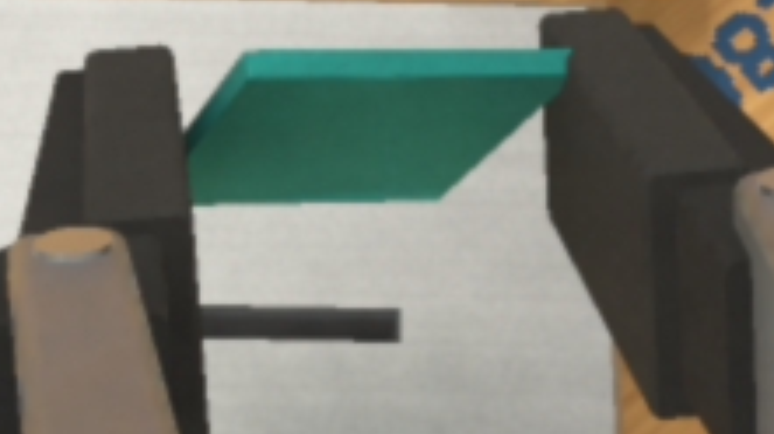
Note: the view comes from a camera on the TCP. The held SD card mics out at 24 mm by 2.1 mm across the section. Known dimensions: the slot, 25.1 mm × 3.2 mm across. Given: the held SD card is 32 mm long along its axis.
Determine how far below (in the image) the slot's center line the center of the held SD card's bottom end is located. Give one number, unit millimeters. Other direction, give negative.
-2.8
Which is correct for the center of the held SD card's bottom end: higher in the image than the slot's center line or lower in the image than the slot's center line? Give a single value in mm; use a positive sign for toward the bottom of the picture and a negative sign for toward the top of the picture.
-2.8
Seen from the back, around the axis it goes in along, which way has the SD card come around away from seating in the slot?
Counterclockwise
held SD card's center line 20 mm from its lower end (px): [364, 115]
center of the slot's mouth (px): [264, 322]
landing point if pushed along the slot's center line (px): [275, 292]
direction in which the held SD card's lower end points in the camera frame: [-0.25, 0.40, 0.88]
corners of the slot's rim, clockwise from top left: [126, 302], [401, 308], [401, 343], [125, 337]
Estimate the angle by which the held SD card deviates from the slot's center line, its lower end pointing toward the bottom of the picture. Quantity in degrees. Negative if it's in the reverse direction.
+1
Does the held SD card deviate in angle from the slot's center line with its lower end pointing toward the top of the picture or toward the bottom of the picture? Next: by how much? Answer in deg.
down, 1°
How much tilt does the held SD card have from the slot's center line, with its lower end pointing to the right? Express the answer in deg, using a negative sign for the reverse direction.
-12
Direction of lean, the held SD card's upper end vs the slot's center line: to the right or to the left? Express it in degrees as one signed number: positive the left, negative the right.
-12
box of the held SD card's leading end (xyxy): [146, 176, 437, 207]
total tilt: 12°
